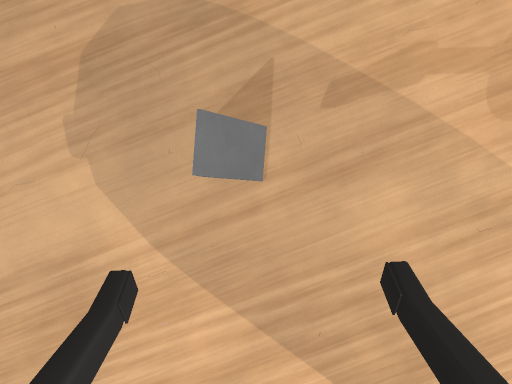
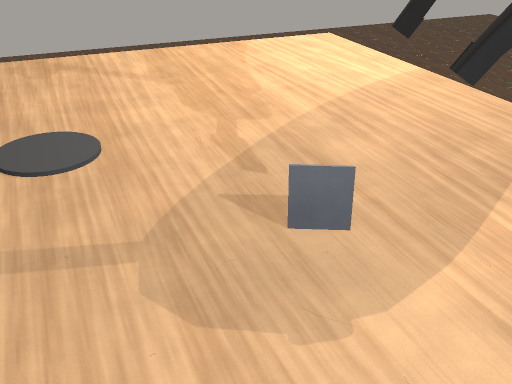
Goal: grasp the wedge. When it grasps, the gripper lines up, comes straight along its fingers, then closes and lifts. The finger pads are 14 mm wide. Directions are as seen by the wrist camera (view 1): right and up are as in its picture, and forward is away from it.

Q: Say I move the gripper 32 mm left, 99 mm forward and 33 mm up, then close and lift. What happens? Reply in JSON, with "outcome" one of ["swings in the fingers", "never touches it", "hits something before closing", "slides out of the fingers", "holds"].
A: {"outcome": "never touches it"}

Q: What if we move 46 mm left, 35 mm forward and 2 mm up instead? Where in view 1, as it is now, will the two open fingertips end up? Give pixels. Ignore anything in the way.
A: (72, 260) and (274, 253)

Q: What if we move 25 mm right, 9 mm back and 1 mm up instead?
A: (186, 283) and (448, 274)
